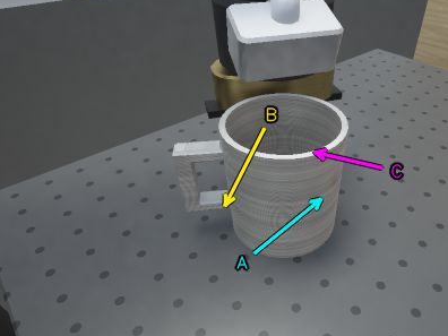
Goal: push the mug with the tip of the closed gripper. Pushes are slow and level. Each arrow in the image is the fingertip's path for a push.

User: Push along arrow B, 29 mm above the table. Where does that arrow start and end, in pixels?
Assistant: From [264, 128] to [225, 204]

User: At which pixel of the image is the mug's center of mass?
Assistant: [274, 182]

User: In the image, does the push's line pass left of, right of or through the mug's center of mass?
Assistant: Left of it

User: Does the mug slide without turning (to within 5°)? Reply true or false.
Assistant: false
